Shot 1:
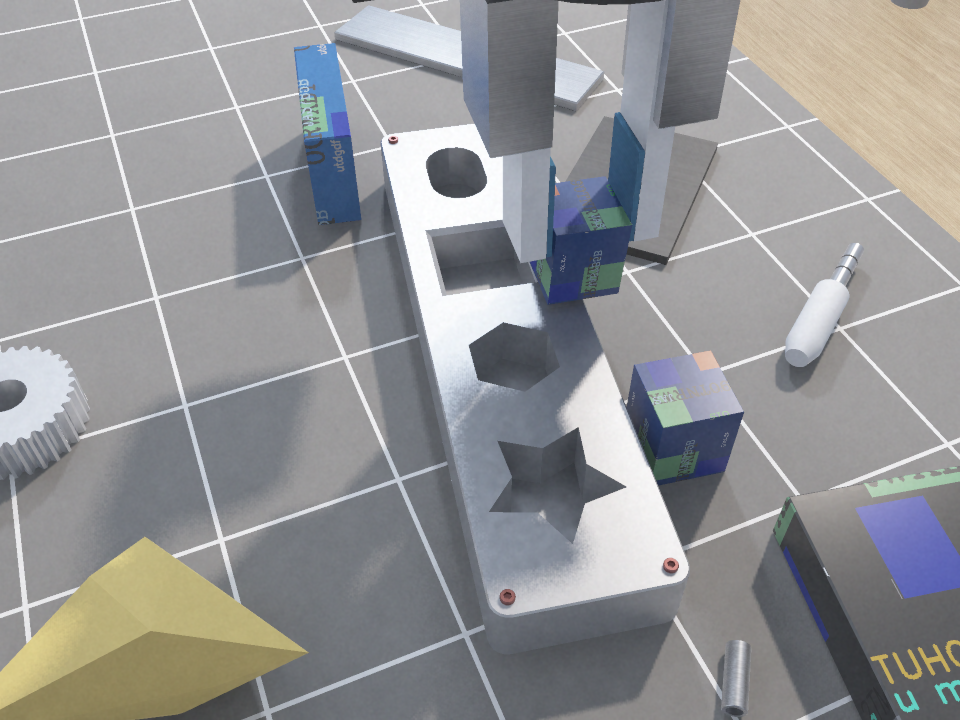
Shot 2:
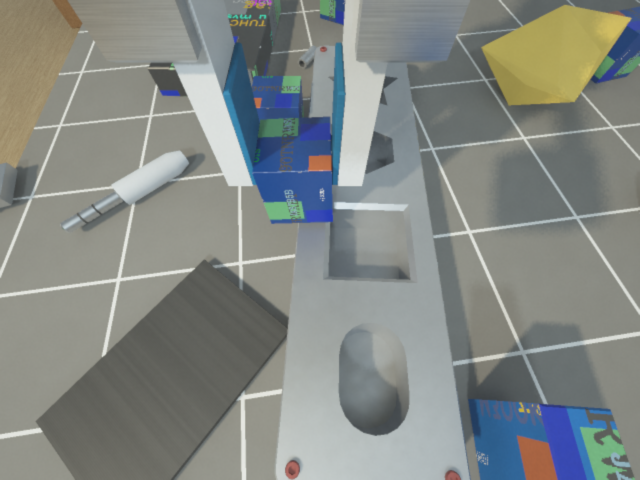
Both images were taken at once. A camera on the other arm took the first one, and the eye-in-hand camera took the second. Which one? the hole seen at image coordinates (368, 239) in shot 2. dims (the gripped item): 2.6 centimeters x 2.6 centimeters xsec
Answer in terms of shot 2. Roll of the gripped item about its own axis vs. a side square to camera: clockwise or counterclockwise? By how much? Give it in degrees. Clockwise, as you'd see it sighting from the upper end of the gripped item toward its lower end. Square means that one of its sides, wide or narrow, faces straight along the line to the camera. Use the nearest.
Clockwise, 10 deg
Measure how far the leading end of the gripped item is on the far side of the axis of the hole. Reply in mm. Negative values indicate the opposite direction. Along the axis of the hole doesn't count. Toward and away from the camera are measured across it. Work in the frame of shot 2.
17.9
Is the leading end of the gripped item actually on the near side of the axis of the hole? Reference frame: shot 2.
No
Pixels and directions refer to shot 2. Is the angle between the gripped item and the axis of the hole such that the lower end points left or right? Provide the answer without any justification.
Right
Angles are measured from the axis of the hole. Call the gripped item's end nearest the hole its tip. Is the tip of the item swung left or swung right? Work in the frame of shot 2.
It's swung right.
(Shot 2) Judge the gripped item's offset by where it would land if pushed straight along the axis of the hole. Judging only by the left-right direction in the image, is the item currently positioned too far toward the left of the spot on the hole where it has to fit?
Yes
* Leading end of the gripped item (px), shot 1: (571, 274)
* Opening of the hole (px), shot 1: (482, 255)
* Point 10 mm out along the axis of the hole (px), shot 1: (482, 234)
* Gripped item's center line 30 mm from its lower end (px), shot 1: (581, 208)
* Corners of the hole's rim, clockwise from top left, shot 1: (431, 232), (515, 221), (535, 278), (446, 291)
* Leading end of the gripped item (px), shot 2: (302, 198)
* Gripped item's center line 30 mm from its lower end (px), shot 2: (293, 146)
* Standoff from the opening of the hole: 1.9 mm
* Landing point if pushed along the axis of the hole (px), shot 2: (303, 200)
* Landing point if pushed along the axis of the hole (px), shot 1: (571, 277)
